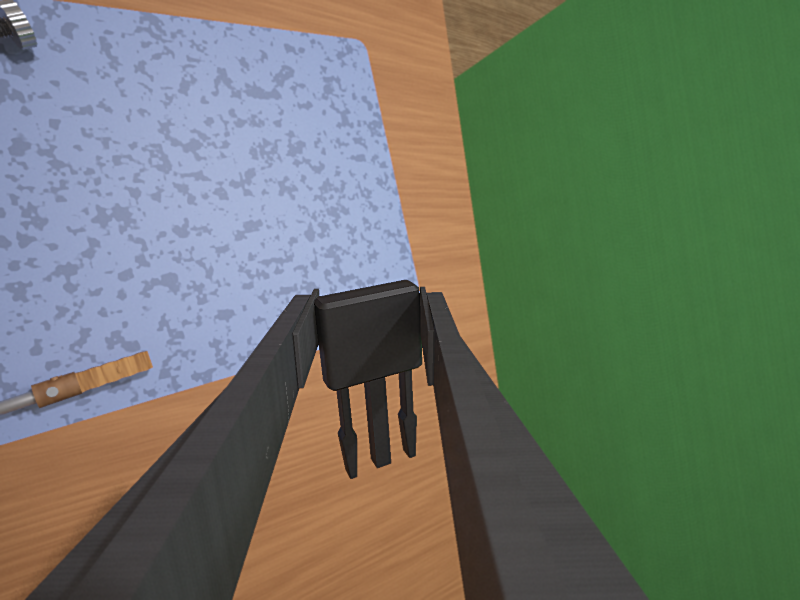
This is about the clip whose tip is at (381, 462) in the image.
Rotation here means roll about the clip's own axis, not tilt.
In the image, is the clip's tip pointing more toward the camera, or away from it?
Away
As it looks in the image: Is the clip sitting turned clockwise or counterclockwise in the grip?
Counterclockwise
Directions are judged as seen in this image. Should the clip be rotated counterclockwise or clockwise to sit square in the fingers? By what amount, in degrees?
24° clockwise
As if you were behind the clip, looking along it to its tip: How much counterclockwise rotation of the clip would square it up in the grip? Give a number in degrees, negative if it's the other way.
-24
